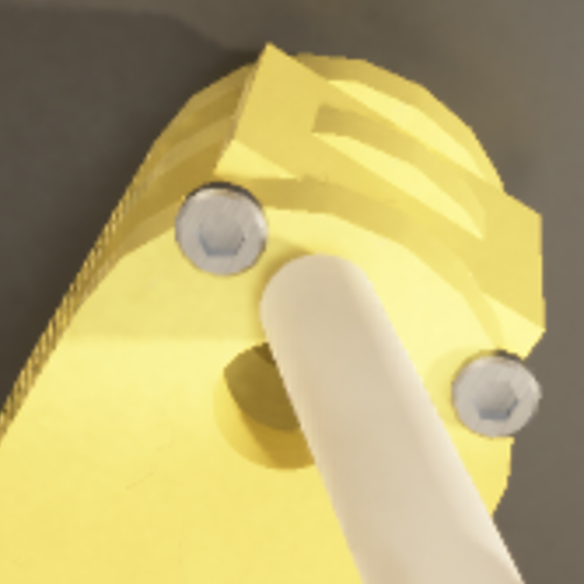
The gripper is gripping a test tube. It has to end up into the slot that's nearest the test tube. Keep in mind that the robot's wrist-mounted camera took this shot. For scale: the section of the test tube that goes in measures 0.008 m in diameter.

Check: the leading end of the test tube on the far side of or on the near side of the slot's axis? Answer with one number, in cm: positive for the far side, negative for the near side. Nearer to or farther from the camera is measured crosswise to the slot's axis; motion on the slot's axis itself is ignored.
-0.9
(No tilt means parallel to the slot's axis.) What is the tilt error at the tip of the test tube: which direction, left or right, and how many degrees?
Left, 14.5°
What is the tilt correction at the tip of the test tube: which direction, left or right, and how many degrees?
Right, 14.5°
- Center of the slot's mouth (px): (282, 406)
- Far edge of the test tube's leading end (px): (306, 352)
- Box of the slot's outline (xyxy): [213, 341, 351, 470]
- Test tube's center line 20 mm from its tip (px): (373, 432)
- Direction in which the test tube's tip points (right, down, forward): [-0.26, -0.53, 0.81]
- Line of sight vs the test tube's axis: 25.1°
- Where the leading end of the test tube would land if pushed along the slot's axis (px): (319, 289)
